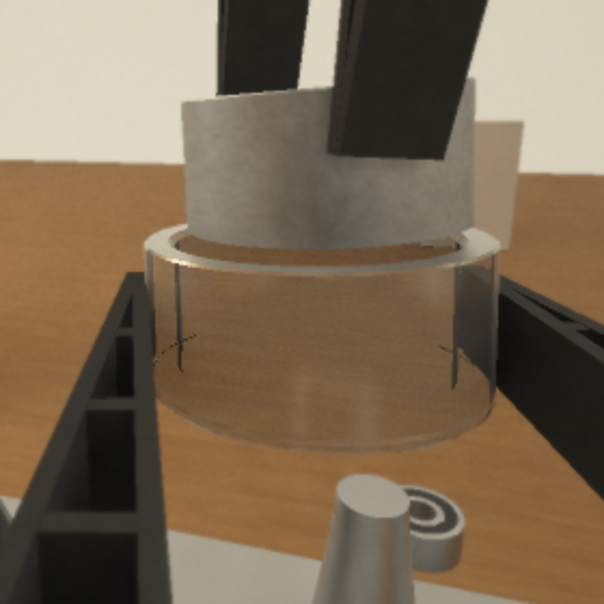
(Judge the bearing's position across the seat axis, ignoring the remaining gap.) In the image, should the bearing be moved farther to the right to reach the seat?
No

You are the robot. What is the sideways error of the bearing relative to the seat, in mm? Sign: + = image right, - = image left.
+2.1 mm
